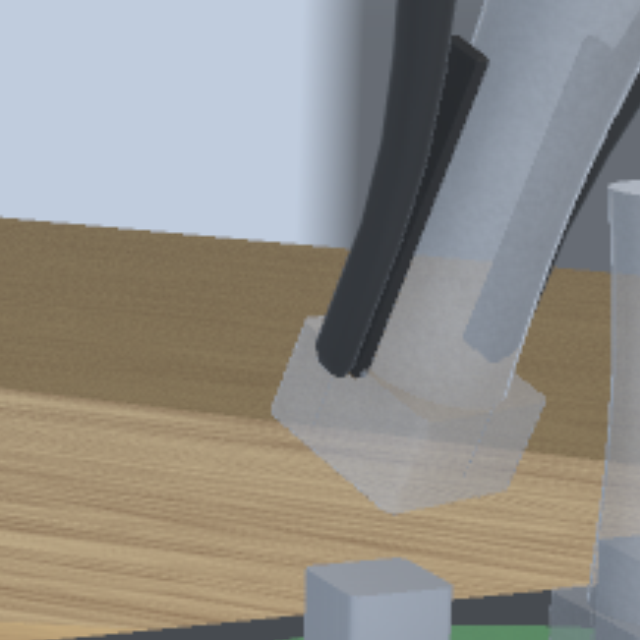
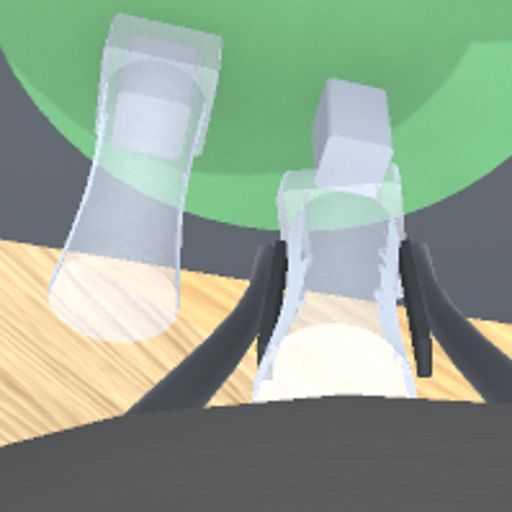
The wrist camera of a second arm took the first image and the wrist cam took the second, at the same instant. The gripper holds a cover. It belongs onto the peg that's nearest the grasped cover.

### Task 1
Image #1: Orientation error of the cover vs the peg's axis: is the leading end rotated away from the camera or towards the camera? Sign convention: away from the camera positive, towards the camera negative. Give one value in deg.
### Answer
15
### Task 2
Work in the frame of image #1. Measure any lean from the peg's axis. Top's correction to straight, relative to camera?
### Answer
15° away from the camera.
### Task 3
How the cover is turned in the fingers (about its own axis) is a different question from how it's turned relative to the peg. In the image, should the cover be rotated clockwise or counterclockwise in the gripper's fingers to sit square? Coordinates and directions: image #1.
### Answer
clockwise
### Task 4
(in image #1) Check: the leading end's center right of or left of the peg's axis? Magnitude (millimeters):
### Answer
Right, 1 mm
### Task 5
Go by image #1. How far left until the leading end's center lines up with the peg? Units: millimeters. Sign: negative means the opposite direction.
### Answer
1
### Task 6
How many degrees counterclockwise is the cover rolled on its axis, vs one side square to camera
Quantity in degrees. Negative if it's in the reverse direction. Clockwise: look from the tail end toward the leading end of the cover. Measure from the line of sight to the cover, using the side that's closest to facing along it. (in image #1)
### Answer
-34
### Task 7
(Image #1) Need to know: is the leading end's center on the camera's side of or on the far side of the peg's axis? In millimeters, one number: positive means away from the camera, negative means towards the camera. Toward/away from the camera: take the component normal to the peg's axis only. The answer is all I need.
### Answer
2
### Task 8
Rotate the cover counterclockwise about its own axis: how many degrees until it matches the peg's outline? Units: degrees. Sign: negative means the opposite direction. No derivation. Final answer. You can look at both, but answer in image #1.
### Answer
-21
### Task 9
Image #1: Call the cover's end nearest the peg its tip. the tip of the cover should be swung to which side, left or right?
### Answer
right
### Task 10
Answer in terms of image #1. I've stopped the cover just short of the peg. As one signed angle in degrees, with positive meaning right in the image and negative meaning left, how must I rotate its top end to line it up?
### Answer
-18°
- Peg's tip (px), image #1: (378, 576)
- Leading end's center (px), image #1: (388, 451)
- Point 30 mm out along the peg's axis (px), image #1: (388, 325)
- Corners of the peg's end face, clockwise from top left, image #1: (302, 566), (403, 557), (456, 587), (352, 597)
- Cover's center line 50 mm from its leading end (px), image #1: (545, 74)
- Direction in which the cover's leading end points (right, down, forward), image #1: [-0.32, 0.85, 0.42]
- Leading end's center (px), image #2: (345, 221)
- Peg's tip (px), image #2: (353, 167)
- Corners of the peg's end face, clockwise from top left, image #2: (329, 134), (395, 148), (375, 198), (312, 185)
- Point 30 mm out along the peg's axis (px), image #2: (360, 275)
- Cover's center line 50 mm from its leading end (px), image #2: (337, 342)
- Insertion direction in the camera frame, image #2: [-0.04, -0.69, 0.72]
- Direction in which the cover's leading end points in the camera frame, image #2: [0.02, -0.35, 0.94]
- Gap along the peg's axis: 15 mm
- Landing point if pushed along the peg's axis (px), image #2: (342, 172)
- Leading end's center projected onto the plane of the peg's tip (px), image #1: (383, 571)
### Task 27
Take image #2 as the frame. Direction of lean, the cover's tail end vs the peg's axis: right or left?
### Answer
Left
